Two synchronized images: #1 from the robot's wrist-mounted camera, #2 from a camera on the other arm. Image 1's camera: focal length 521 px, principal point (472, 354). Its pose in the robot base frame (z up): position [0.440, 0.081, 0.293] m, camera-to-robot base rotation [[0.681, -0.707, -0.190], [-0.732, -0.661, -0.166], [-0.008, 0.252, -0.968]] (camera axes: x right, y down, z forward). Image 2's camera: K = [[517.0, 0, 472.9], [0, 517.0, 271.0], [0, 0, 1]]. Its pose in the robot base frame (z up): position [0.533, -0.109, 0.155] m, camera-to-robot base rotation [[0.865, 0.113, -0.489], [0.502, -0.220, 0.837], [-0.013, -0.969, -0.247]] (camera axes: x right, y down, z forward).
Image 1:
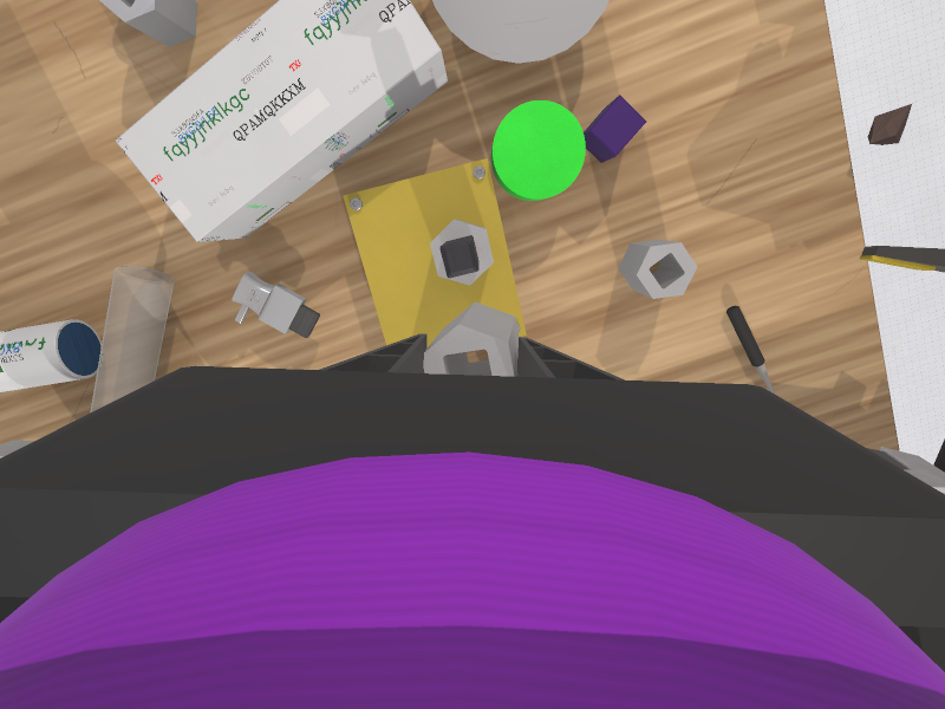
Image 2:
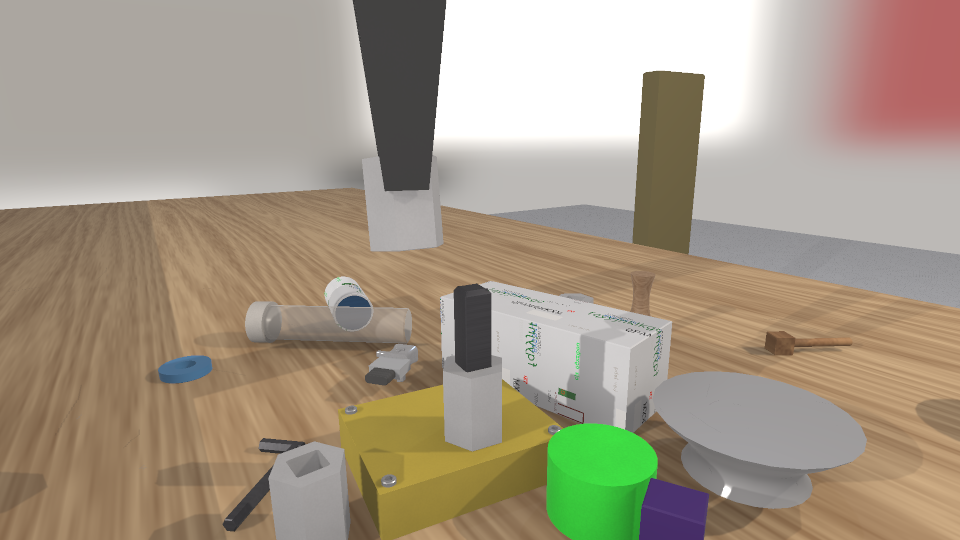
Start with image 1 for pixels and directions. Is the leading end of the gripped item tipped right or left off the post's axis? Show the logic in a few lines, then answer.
Leading end at (483, 342)
30 mm back along its center line: (471, 368)
If it were straight, that would be at (484, 366)
The difference has a component of 13.0 px left
At about 3.36 px/mm, that's 13.0 / 3.36 = 3.9 mm
Its rear end leans asin(3.9 / 30) = 7° that way, so its leading end points right
=> right
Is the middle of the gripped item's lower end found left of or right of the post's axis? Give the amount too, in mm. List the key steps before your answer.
Leading end at (483, 342), post at (459, 259)
Gap along the axis ≈ 20.8 mm
Pushed straight on, it lands at (482, 330)
Its miss has a component of 23.0 px right
Scale that way ≈ 2.6 px/mm
Offset = 23.0 / 2.6 = 8.8 mm
=> 8.8 mm right
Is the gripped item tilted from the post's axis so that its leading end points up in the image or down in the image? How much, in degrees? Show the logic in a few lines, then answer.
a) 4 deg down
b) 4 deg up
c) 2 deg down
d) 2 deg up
Leading end at (483, 342)
30 mm back along its center line: (471, 368)
If it were straight, that would be at (484, 366)
The difference has a component of 2.9 px down in the image
At about 3.23 px/mm, that's 2.9 / 3.23 = 0.9 mm
Its rear end leans asin(0.9 / 30) = 2° that way, so its leading end points up in the image
=> d
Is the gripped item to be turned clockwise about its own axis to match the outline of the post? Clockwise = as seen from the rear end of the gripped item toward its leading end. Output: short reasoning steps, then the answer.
Across its leading end, its midline runs from (447, 348) to (519, 337)
Matched to the post, that would run from (448, 349) to (518, 335)
So it's rolled about 3° clockwise
=> no
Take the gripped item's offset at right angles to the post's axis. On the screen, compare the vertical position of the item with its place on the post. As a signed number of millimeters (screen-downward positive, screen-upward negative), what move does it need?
-27.6 mm
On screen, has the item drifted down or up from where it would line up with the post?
Down
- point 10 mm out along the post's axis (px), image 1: (458, 261)
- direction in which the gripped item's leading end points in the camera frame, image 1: [0.14, -0.28, 0.95]
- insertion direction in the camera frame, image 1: [0.01, -0.25, 0.97]
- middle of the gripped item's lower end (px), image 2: (408, 247)
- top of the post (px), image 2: (472, 287)
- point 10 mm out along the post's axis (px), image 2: (471, 264)
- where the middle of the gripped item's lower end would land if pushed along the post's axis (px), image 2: (410, 298)
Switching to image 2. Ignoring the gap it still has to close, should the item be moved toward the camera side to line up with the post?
No
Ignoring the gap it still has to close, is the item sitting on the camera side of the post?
Yes
